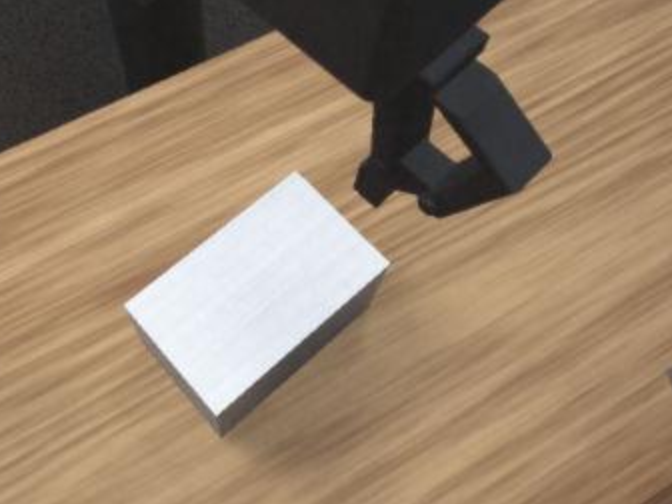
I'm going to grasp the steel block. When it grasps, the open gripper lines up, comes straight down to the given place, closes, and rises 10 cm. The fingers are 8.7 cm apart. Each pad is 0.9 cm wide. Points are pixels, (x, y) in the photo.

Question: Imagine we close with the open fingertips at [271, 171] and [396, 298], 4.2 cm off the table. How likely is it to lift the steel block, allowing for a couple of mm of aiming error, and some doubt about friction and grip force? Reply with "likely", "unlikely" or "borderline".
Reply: unlikely
